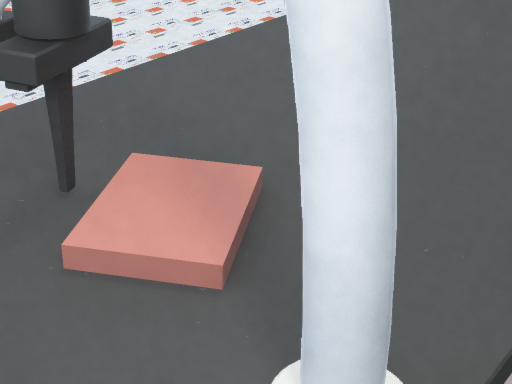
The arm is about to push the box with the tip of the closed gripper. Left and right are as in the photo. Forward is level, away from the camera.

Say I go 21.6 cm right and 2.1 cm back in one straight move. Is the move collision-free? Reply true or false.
false
